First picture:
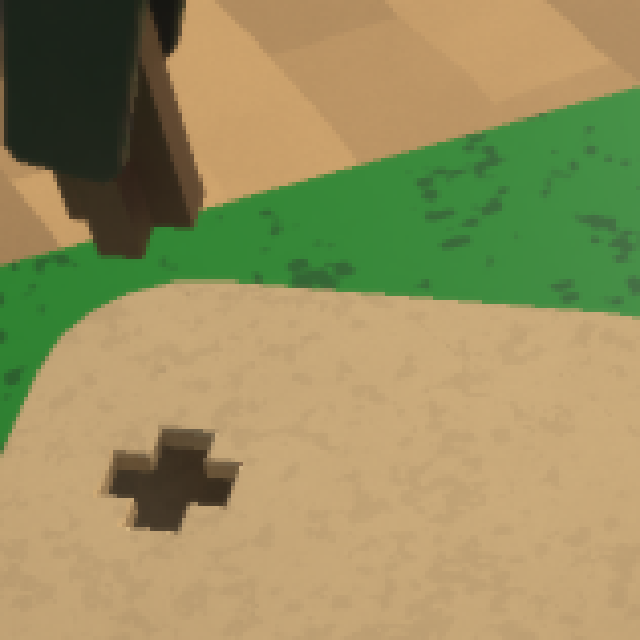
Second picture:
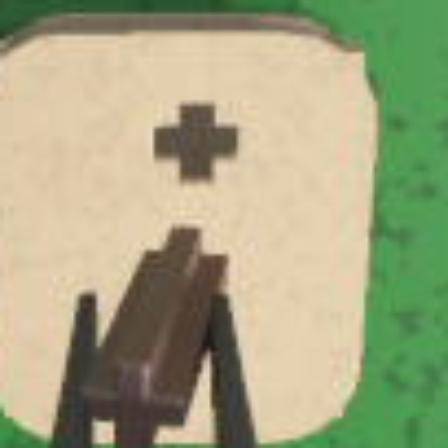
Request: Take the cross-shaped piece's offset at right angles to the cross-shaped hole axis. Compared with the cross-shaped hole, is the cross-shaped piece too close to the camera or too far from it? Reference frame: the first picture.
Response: Too close

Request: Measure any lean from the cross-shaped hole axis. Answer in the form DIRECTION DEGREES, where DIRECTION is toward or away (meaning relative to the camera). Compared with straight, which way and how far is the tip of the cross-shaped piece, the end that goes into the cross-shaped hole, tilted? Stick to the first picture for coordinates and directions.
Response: away 10

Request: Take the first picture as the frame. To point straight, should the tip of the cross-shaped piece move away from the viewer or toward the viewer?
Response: toward

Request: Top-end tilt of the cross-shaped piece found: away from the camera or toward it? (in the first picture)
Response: The top end is tilted 10° toward the camera.

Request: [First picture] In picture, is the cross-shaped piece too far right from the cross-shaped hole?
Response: Yes

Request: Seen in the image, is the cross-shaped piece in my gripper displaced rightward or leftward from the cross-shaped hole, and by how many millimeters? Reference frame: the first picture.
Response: Rightward, 2.5 mm
